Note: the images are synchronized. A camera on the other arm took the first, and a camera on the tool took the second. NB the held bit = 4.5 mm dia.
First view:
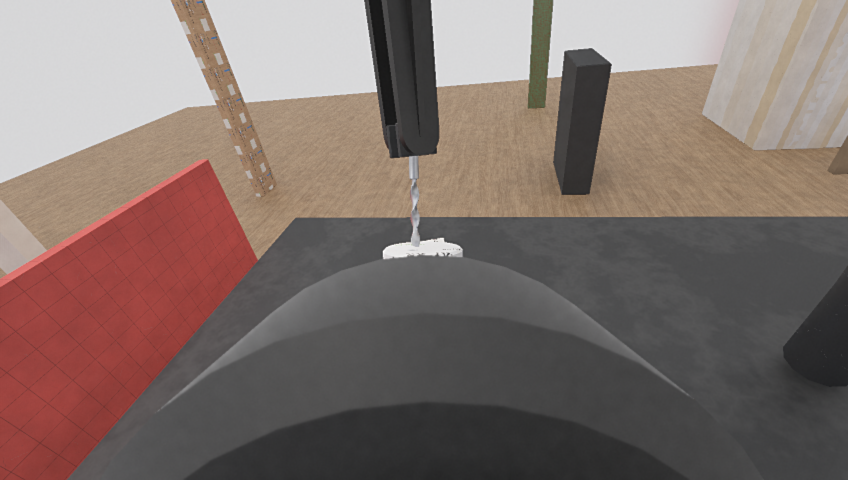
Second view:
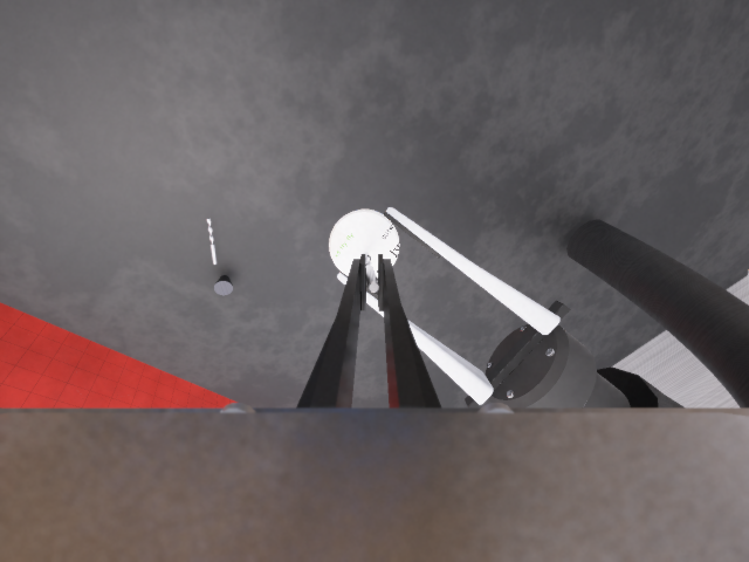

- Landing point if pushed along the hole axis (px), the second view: (364, 254)
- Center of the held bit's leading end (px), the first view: (415, 246)
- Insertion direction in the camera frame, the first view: [0.02, 0.99, 0.16]
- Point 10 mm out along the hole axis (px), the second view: (366, 262)
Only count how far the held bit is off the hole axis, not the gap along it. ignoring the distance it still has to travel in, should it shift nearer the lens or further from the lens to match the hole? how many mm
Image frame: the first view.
nearer the lens, 2.6 mm
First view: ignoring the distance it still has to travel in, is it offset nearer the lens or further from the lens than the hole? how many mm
further from the lens, 2.6 mm
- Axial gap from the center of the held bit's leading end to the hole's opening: 1.4 mm
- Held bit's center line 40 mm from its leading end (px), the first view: (413, 163)
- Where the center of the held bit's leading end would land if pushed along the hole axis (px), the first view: (415, 248)
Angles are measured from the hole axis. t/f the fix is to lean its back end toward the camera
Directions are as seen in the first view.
false
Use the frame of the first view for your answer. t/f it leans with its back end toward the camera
true
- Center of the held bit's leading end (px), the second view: (364, 254)
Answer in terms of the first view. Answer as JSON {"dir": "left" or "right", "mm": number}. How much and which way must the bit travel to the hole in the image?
{"dir": "left", "mm": 1.5}
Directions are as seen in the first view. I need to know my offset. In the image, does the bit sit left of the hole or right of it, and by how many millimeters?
Right of it, 1.5 mm
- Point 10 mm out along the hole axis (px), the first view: (412, 229)
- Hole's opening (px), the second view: (366, 258)
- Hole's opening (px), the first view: (412, 249)
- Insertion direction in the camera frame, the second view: [0.00, -0.23, 0.97]
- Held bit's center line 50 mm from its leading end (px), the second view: (371, 280)
